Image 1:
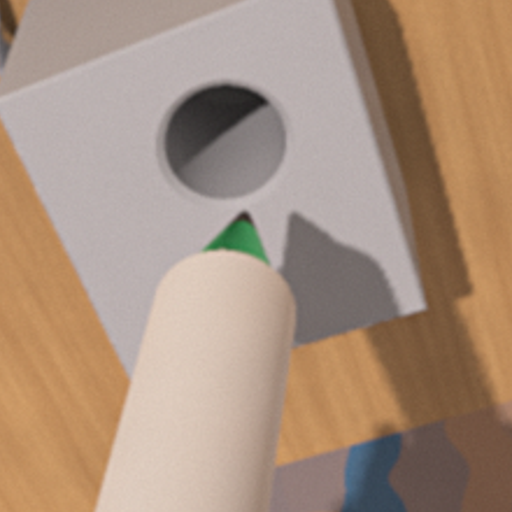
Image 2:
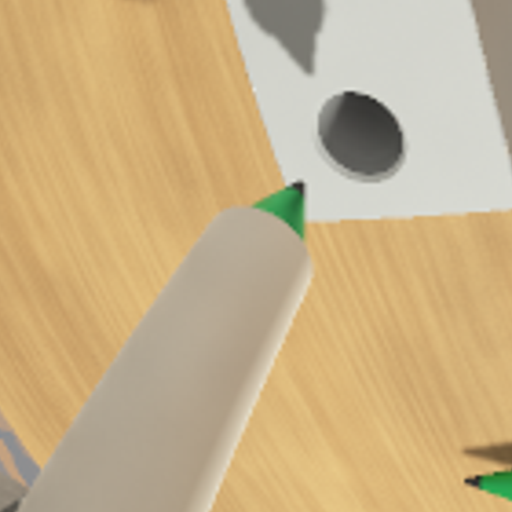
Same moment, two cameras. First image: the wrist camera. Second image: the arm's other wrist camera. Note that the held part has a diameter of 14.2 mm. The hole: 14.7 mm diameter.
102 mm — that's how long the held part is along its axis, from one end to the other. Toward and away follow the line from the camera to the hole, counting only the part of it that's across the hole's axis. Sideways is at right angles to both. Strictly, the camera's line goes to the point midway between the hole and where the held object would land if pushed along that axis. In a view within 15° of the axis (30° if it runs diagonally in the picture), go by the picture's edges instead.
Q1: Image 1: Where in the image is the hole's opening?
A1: [224, 147]
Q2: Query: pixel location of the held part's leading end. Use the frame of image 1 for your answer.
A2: [244, 216]
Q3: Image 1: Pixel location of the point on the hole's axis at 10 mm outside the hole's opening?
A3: [223, 186]
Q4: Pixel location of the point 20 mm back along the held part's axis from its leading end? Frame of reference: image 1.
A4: [222, 322]
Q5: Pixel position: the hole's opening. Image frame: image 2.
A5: [357, 137]
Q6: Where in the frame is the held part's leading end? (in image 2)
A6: [301, 185]
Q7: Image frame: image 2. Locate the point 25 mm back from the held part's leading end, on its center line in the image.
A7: [240, 287]
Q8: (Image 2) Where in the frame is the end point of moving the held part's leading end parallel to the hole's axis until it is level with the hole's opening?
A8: [343, 132]
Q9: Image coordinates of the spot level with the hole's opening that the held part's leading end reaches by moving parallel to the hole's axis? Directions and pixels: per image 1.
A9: [245, 147]
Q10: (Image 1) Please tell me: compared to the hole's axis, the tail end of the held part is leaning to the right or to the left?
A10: Left
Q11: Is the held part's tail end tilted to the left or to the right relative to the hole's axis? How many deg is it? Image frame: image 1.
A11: Left, 6°
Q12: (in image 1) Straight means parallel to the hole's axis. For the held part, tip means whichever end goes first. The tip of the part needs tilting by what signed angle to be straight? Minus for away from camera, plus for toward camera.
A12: -2°
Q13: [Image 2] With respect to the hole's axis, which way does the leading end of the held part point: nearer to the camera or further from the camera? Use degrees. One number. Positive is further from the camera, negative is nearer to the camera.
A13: 5
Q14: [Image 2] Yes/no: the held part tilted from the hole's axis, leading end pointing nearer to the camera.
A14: No
